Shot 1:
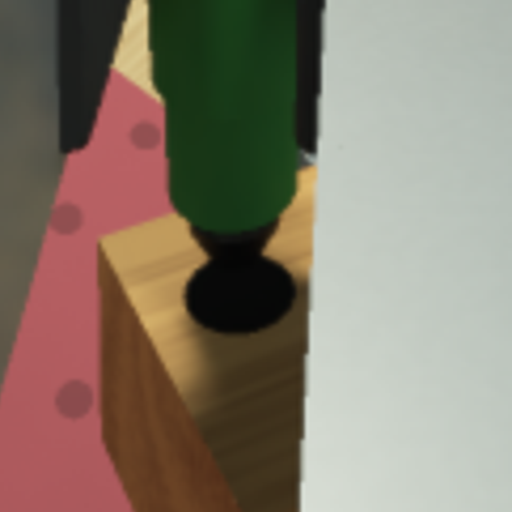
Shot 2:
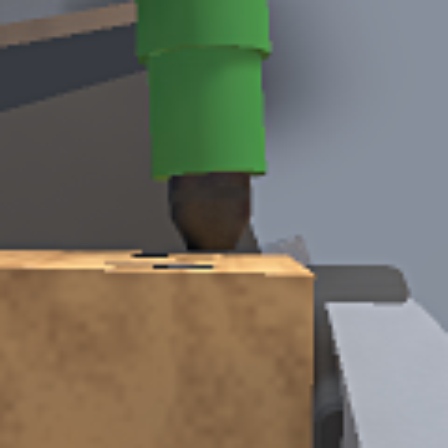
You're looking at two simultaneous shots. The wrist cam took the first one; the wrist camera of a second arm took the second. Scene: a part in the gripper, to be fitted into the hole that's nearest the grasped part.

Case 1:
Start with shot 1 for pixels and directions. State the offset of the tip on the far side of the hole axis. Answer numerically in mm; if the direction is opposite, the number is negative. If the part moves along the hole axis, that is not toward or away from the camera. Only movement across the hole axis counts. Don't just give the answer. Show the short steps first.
Shot 1: tip at [235, 251], hole at [239, 292]
Shot 2: tip at [212, 251], hole at [172, 256]
Let g be the gap along the axis, d the offset away from shot 1's camera, and s the offset to the right in shot 1
s ≈ -0.5 mm
In shot 1 it looks 3.5 mm out along the axis: 0.77 g + 0.64 d = 3.5
In shot 2 it looks 4.3 mm across the axis (right is positive): 0.89 d - 0.45 s = 4.3
Solving: g = 0.7 mm, d = 4.6 mm
=> 4.6
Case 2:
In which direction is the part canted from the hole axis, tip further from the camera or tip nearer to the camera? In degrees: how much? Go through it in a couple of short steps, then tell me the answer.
Tip at [235, 251]
20 mm back along its center line: [230, 74]
If it were straight, that would be at [236, 61]
The difference has a component of 11.4 px nearer to the camera
At about 6.26 px/mm, that's 11.4 / 6.26 = 1.8 mm
Its rear end leans asin(1.8 / 20) = 5° that way, so its tip points further from the camera
=> Further, 5°
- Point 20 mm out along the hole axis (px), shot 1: [241, 97]
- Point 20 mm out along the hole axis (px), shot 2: [178, 71]
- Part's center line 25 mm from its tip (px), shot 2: [202, 21]
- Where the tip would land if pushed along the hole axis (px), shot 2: [212, 258]
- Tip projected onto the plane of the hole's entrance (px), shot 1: [235, 257]
